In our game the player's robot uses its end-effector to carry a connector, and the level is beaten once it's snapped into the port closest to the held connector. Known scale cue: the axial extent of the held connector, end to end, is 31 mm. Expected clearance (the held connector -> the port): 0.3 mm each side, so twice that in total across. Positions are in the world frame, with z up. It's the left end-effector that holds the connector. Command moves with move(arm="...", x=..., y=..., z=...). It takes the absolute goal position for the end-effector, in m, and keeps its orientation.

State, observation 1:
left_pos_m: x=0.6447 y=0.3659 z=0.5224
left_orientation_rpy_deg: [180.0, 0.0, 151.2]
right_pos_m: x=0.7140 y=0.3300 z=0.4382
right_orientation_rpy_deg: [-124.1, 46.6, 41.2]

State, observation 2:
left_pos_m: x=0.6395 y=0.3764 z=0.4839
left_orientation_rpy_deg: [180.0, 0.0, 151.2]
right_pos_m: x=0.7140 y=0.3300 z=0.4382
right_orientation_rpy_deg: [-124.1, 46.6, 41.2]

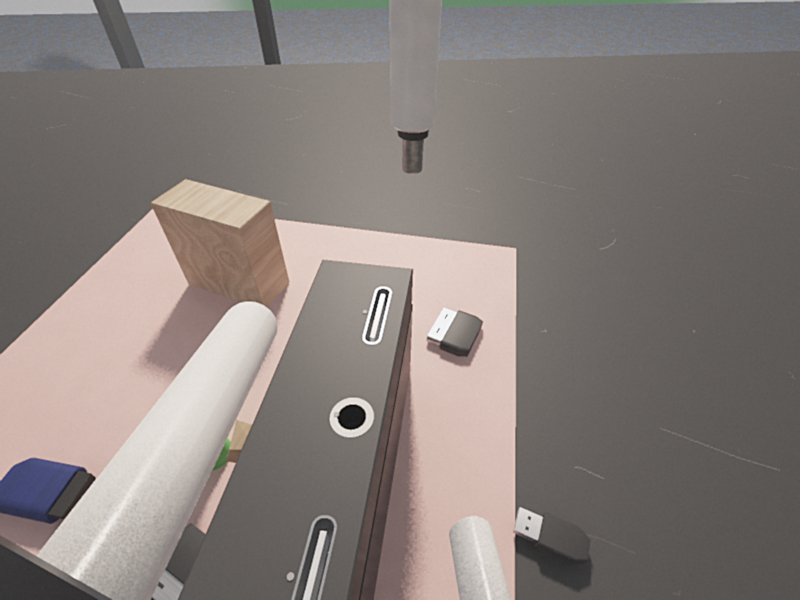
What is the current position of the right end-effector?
x=0.7140 y=0.3300 z=0.4382

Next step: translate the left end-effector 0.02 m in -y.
move(arm="left", x=0.6395, y=0.3564, z=0.4839)
